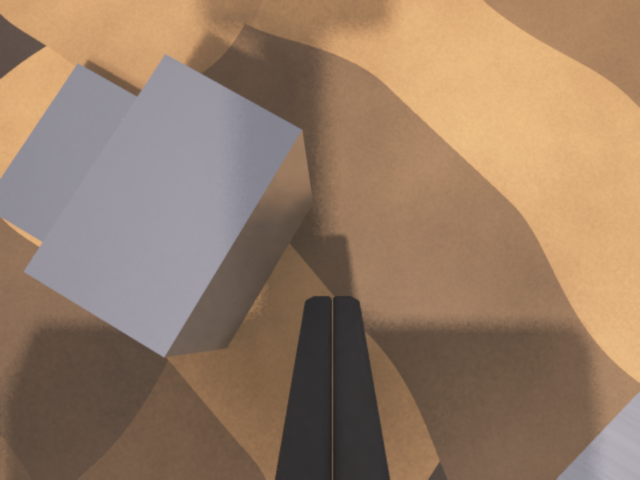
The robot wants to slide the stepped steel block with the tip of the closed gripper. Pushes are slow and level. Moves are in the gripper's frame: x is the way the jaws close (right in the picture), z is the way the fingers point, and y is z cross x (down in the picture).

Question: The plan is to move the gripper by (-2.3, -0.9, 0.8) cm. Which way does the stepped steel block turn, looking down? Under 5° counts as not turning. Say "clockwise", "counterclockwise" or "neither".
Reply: neither

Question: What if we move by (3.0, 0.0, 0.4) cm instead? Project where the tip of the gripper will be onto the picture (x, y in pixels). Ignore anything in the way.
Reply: (477, 292)
